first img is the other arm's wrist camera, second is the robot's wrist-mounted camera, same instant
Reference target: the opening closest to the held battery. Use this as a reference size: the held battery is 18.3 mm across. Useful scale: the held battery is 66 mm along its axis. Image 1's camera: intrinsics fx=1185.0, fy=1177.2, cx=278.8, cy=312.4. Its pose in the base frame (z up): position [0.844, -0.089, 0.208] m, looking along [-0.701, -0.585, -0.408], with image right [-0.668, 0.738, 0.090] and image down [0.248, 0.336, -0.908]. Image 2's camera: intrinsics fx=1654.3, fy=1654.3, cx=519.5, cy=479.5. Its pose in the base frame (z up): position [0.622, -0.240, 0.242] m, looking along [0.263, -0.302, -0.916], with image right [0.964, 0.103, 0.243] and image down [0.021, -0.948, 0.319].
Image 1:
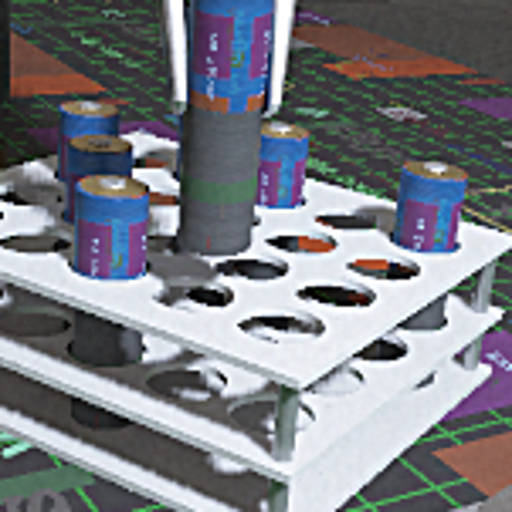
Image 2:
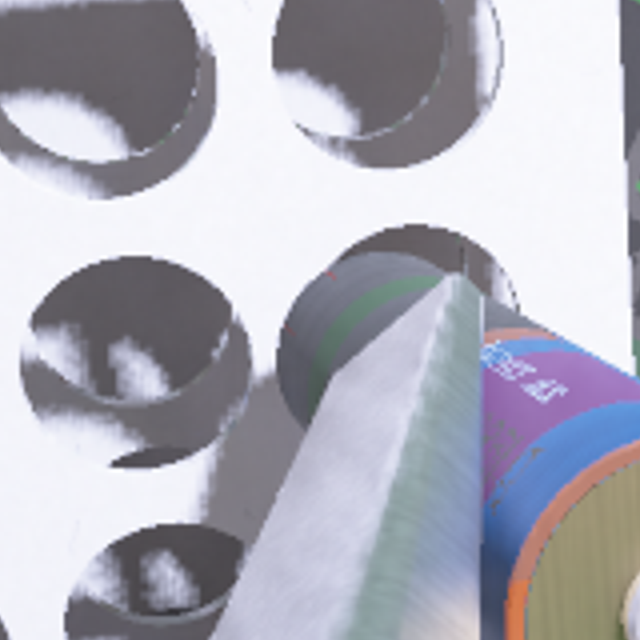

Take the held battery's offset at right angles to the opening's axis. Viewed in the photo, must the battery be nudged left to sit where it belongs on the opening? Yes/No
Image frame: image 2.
No
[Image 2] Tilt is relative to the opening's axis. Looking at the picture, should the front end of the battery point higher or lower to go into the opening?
higher
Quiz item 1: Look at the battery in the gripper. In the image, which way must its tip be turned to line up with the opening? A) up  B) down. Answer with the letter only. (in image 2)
A
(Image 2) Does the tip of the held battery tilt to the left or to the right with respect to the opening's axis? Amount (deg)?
4° left
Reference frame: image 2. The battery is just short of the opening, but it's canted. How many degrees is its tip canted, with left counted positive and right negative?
+4°
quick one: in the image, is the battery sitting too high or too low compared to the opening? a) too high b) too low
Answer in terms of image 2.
a
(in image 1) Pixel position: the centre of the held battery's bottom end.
(214, 241)
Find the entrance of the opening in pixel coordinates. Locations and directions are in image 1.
(192, 293)
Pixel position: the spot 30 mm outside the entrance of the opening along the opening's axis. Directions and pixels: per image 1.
(199, 177)
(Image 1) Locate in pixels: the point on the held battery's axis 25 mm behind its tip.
(220, 145)
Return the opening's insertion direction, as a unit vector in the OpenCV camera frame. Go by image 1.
[-0.09, 0.91, 0.41]
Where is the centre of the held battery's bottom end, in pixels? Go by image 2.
(380, 356)
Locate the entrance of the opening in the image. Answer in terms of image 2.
(414, 334)
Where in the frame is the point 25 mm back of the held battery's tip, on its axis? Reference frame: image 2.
(460, 423)
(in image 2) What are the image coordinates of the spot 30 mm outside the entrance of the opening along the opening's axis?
(485, 426)
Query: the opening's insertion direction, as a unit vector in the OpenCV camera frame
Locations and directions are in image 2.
[-0.24, -0.32, 0.92]
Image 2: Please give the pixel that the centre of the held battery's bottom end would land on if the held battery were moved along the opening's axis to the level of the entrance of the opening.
(357, 322)
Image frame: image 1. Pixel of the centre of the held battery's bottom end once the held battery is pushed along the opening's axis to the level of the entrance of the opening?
(210, 289)
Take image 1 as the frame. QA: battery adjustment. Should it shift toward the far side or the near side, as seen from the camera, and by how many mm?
Near side, 3 mm
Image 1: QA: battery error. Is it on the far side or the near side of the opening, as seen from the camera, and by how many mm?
Far side, 3 mm
